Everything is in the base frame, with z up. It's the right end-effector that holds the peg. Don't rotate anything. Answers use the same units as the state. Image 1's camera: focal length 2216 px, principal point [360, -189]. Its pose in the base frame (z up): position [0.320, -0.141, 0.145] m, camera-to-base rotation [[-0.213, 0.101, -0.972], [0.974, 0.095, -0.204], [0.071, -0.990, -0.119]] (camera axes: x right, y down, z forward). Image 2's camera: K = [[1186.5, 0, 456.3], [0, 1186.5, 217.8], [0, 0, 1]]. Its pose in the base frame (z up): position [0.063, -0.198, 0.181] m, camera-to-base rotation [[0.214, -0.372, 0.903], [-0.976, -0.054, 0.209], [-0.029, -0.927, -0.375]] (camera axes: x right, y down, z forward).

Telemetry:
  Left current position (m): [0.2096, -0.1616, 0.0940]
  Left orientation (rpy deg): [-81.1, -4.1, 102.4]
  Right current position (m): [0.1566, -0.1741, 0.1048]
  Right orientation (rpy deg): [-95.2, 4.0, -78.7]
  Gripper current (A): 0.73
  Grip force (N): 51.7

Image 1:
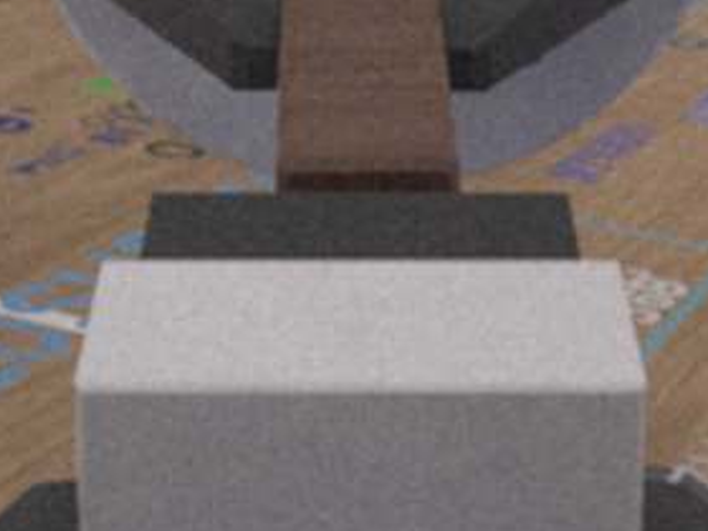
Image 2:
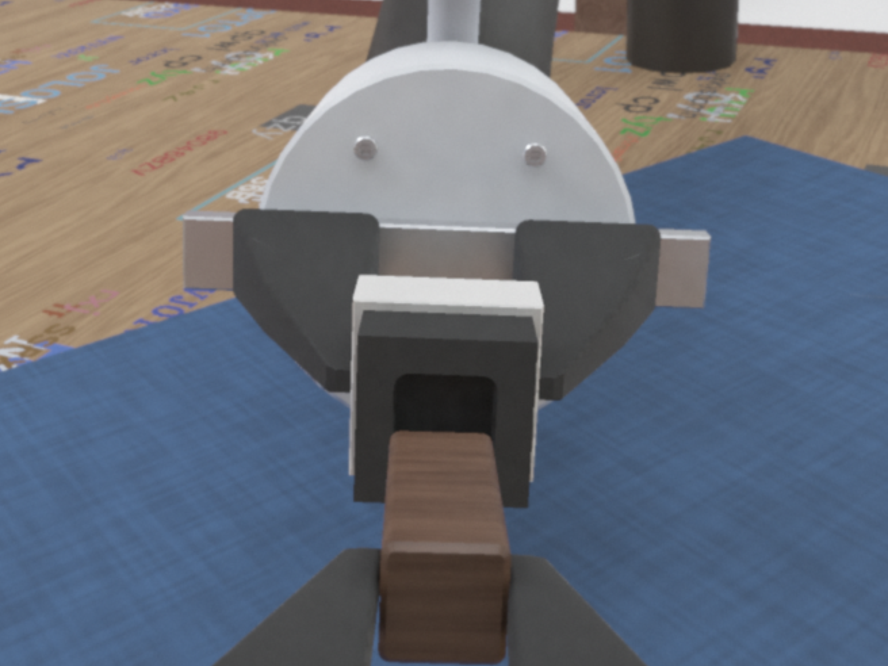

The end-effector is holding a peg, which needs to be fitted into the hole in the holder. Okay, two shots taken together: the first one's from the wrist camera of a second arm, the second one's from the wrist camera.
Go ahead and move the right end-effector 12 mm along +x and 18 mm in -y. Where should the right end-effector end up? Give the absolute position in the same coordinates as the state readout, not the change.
[0.1686, -0.1921, 0.1048]
